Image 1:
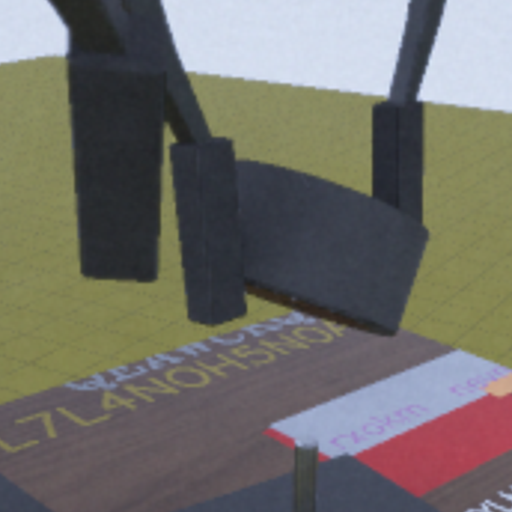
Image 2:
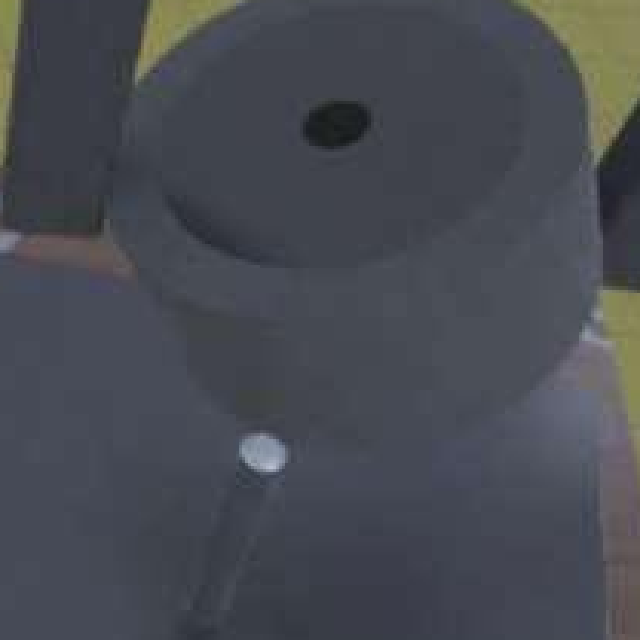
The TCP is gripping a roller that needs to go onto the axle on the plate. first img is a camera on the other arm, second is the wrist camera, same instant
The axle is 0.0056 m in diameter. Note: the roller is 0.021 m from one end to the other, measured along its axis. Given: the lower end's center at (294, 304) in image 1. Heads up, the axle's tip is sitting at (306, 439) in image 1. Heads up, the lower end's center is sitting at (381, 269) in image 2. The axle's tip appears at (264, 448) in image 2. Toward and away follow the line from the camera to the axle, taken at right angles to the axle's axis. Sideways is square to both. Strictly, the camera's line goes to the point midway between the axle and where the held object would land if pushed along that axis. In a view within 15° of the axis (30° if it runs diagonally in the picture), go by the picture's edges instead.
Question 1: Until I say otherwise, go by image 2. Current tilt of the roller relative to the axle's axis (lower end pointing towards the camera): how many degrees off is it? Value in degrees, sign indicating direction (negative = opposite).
-14

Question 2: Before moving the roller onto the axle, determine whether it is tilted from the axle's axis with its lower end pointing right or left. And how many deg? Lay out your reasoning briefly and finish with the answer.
Lower end at (381, 269)
20 mm back along its center line: (339, 132)
If it were straight, that would be at (442, 120)
The difference has a component of 91.7 px left
At about 11.2 px/mm, that's 91.7 / 11.2 = 8.2 mm
Its rear end leans asin(8.2 / 20) = 24° that way, so its lower end points right
Final answer: right, 24°

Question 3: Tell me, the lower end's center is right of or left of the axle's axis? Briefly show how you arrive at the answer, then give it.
Lower end at (381, 269), axle at (264, 448)
Gap along the axis ≈ 32.2 mm
Pushed straight on, it lands at (303, 457)
Its miss has a component of 39.5 px right
Scale that way ≈ 8.47 px/mm
Offset = 39.5 / 8.47 = 4.7 mm
Final answer: right

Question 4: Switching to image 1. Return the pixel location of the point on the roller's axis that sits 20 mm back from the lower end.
(324, 206)

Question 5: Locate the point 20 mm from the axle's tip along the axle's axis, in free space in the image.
(310, 356)

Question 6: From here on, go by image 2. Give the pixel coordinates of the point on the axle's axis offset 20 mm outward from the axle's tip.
(306, 337)

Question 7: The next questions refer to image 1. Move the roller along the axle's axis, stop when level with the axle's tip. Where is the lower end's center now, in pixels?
(290, 444)

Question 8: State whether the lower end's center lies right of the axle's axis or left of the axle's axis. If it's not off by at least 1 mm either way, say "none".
left

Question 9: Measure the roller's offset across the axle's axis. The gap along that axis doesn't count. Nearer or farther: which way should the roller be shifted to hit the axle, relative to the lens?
Farther

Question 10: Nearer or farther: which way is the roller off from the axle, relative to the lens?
Nearer
